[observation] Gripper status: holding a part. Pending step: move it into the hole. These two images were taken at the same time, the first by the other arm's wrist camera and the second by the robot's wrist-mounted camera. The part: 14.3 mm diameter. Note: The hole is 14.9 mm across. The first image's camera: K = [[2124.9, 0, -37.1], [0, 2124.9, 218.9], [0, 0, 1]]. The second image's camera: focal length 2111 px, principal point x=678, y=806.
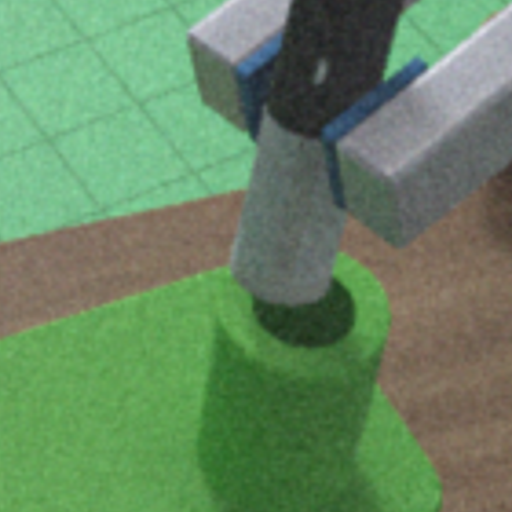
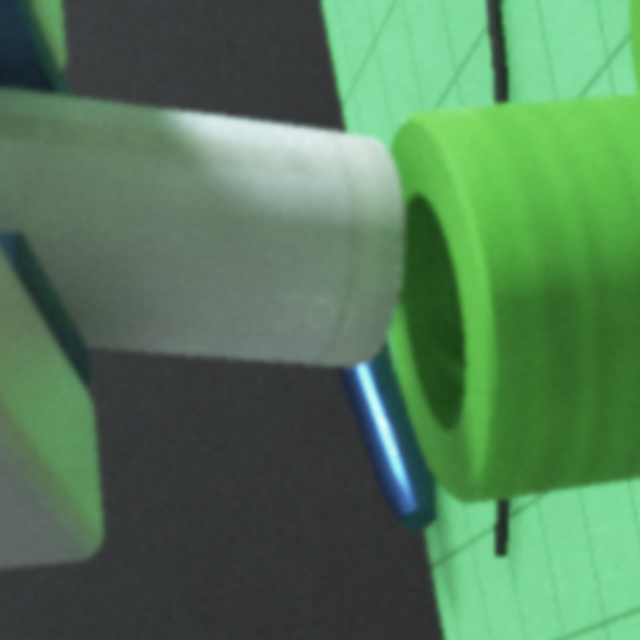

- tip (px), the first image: x=278, y=275
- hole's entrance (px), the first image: x=304, y=306
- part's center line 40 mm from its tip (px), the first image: x=338, y=34
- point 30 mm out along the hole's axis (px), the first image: x=334, y=163
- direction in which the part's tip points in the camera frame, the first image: [-0.11, 0.80, 0.59]
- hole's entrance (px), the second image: x=432, y=313
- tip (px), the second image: x=366, y=254
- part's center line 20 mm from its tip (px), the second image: x=50, y=220
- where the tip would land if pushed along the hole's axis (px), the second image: x=412, y=249
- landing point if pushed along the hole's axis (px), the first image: x=276, y=288
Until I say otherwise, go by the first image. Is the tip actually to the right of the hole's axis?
no
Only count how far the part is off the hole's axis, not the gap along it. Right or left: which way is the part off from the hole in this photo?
It's off to the left.
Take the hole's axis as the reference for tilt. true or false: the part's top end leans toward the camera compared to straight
false
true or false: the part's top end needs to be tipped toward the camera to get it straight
true
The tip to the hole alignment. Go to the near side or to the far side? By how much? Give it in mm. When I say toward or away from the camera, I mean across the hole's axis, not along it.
near side, 2 mm
